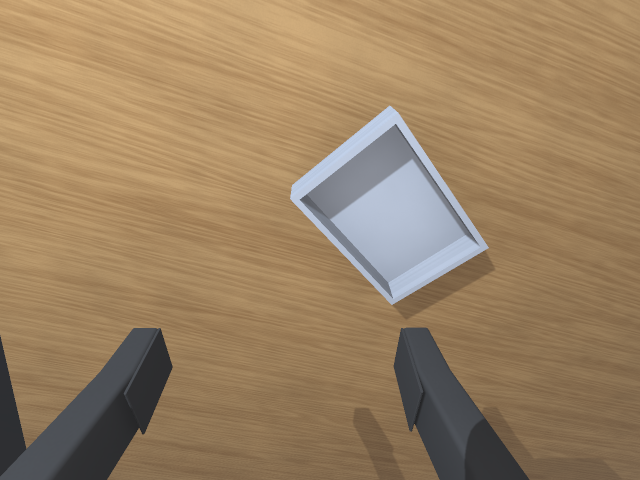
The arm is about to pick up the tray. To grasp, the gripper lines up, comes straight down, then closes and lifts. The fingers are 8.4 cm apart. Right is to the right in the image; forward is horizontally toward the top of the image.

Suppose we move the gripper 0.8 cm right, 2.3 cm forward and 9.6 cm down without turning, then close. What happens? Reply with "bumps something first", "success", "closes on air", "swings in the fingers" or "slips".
closes on air

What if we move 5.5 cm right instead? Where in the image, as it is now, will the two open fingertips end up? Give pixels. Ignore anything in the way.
[317, 345] and [543, 345]

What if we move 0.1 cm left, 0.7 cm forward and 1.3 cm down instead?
[172, 309] and [389, 309]

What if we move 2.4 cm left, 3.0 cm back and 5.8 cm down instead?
[175, 303] and [326, 303]

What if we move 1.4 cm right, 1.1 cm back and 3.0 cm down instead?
[227, 312] and [410, 312]
